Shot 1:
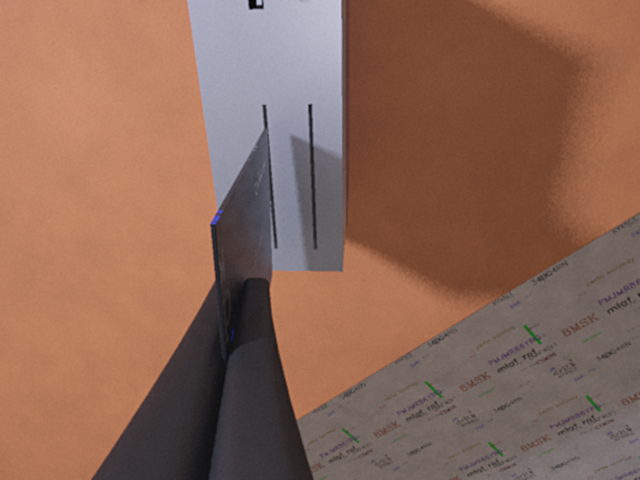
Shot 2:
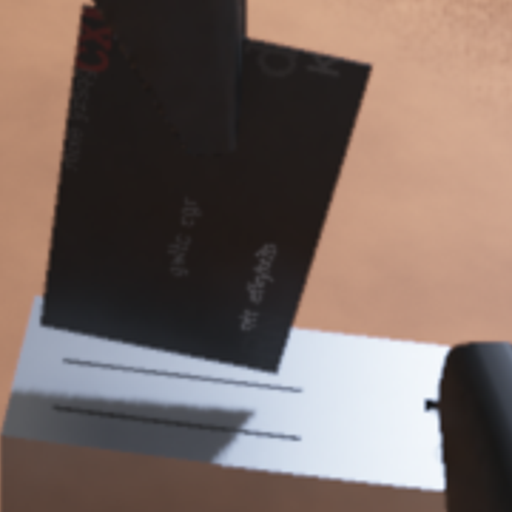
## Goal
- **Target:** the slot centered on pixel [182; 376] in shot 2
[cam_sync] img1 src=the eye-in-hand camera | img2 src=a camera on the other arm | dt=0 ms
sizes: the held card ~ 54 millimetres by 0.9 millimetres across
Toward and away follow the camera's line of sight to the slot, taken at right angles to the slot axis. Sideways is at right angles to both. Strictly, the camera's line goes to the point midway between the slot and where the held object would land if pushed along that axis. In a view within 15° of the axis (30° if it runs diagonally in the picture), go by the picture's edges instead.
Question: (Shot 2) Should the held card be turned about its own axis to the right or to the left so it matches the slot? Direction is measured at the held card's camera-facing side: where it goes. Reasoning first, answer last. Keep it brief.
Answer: Across its tip, its midline runs from (45, 326) to (271, 373)
Matched to the slot, that would run from (44, 329) to (271, 370)
So it's rolled about 2° to the left
=> Right
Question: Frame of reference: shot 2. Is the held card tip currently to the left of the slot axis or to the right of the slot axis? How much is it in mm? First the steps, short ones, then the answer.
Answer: Tip at (158, 350), slot at (182, 376)
Gap along the axis ≈ 7.1 mm
Pushed straight in, it lands at (155, 373)
Its miss has a component of 26.8 px to the left
Scale that way ≈ 4.44 px/mm
Offset = 26.8 / 4.44 = 6.0 mm
=> Left, 6.0 mm
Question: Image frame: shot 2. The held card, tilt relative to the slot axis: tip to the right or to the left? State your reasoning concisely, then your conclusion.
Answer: Tip at (158, 350)
50 mm back along its center line: (195, 181)
If it were straight, that would be at (180, 165)
The difference has a component of 17.4 px to the right
At about 5.05 px/mm, that's 17.4 / 5.05 = 3.4 mm
Its tail end leans asin(3.4 / 50) = 4° that way, so its tip points to the left
=> Left
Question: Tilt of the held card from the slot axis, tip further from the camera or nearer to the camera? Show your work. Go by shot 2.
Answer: Tip at (158, 350)
50 mm back along its center line: (195, 181)
If it were straight, that would be at (180, 165)
The difference has a component of 13.1 px nearer to the camera
At about 2.89 px/mm, that's 13.1 / 2.89 = 4.5 mm
Its tail end leans asin(4.5 / 50) = 5° that way, so its tip points further from the camera
=> Further
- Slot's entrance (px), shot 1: (270, 182)
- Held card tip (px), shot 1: (269, 205)
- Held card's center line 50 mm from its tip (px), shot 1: (250, 271)
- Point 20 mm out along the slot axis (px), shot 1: (259, 204)
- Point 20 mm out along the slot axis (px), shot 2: (191, 309)
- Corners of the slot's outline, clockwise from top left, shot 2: (67, 358), (298, 388), (298, 392), (66, 363)
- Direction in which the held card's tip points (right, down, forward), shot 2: [-0.15, 0.72, 0.67]
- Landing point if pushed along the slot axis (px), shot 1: (272, 197)
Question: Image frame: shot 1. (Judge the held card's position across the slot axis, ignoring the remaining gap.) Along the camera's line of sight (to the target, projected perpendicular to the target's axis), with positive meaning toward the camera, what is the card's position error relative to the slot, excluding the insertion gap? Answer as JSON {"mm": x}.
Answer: {"mm": -5.2}
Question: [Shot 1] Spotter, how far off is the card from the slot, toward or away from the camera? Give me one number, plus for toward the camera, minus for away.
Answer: -5.2 mm
